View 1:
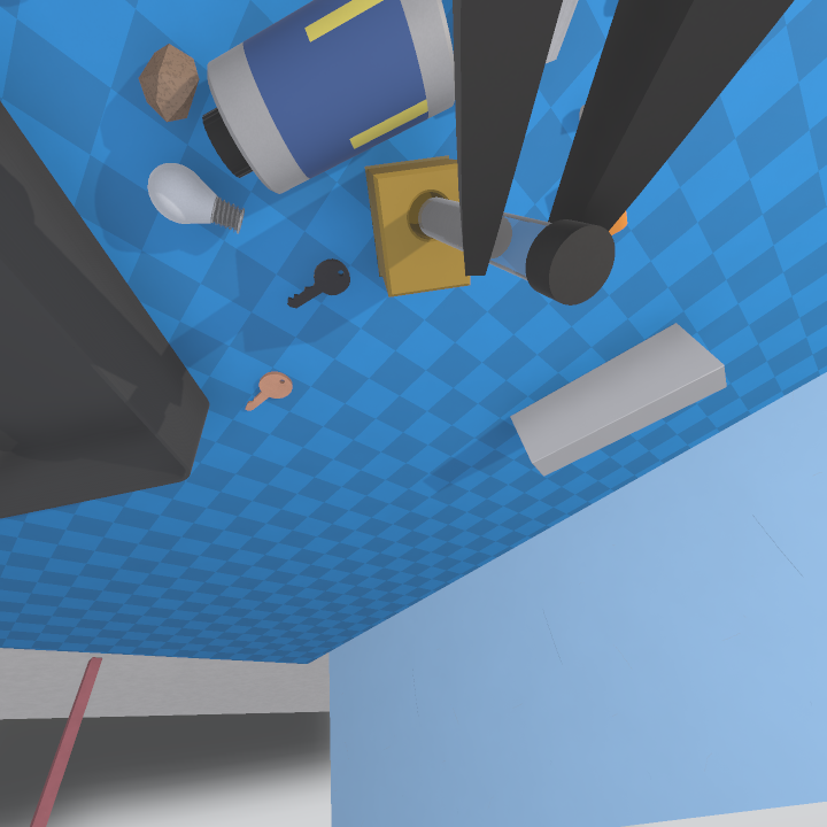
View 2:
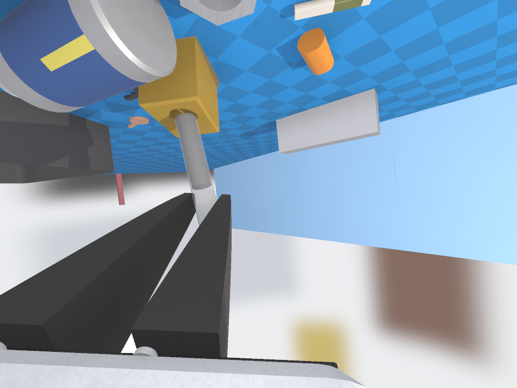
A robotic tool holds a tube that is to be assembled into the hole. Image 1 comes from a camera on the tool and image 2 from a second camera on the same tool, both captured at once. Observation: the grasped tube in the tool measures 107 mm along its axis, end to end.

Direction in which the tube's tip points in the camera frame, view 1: [-0.31, -0.53, 0.79]
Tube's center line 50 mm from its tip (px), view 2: [199, 175]
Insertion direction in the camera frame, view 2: [-0.09, -0.98, 0.15]
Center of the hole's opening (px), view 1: [430, 216]
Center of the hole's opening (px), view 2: [183, 116]
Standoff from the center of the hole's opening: 1.6 mm
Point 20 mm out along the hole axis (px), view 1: [438, 223]
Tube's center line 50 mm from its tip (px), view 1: [482, 233]
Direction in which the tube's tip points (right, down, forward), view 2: [-0.27, -0.95, 0.16]
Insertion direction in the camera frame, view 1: [-0.13, -0.57, 0.81]
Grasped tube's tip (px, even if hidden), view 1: [434, 217]
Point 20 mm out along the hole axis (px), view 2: [184, 139]
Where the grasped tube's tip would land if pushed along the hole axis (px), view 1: [433, 216]
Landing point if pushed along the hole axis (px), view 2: [185, 116]
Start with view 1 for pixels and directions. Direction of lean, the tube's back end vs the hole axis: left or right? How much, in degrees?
Right, 11°
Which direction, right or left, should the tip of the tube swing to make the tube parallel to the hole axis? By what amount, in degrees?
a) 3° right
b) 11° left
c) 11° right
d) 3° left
c
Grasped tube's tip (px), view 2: [185, 118]
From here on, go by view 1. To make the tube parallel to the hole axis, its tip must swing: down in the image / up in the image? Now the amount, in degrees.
Up, 1°
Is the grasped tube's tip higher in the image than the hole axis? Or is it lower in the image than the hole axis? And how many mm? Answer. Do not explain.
Lower, 0.1 mm
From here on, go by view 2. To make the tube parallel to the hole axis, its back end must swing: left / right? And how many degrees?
Left, 10°
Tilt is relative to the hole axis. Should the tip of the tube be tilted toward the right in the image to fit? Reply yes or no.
yes
